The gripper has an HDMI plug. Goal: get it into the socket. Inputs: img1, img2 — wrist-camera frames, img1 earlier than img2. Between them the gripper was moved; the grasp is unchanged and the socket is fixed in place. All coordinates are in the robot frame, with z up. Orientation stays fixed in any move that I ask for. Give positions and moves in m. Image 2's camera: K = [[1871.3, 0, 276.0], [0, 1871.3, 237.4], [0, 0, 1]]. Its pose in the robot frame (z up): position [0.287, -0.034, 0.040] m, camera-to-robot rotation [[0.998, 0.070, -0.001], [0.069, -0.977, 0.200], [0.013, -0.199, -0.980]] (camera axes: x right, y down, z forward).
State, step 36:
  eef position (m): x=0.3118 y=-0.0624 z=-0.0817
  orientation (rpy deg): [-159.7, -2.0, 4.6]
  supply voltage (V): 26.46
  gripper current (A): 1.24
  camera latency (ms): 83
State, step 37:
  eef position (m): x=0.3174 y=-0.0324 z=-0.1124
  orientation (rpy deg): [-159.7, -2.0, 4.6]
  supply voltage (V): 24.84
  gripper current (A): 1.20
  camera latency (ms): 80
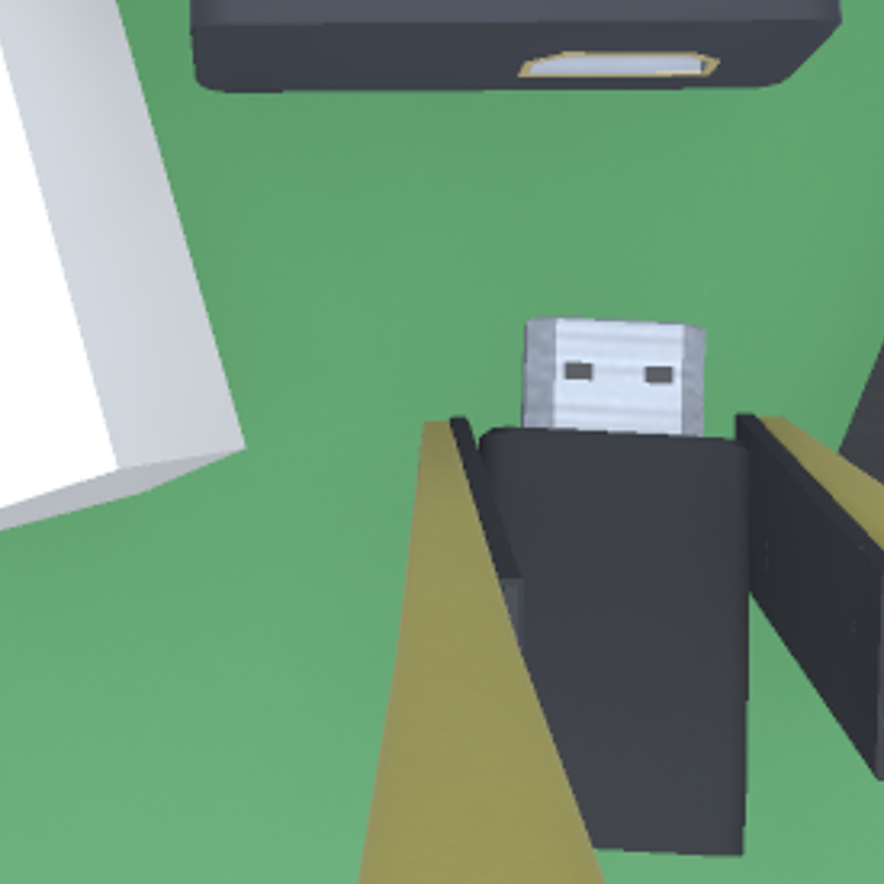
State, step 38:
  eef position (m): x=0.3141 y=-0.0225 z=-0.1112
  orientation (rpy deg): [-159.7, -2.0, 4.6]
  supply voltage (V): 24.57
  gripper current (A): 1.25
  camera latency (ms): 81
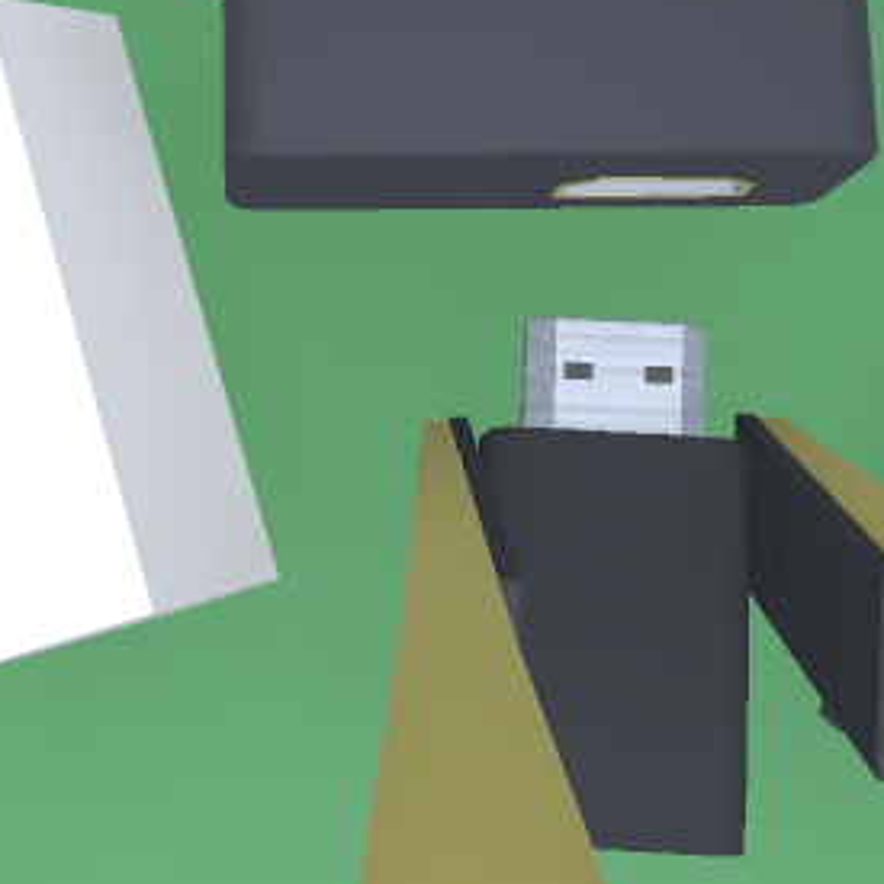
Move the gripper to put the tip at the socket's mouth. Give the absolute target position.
x=0.3175 y=-0.0105 z=-0.1141
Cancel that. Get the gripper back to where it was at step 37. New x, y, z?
x=0.3174 y=-0.0324 z=-0.1124
